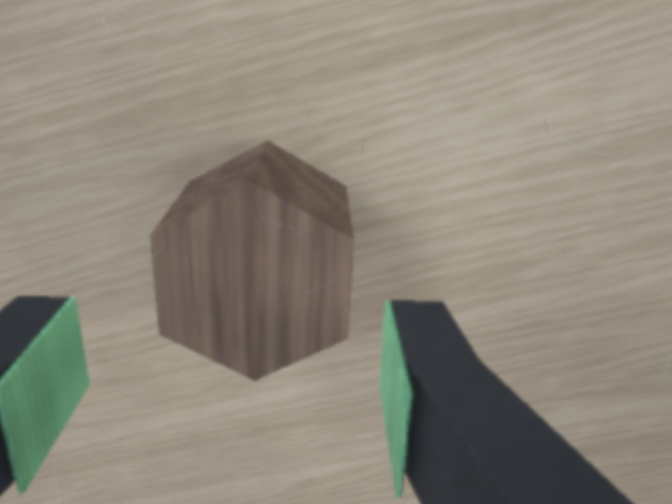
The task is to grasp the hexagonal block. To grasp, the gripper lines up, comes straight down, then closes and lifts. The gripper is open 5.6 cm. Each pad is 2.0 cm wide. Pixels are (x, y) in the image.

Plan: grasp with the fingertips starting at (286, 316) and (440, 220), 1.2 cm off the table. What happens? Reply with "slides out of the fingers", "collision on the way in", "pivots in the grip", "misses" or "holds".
collision on the way in
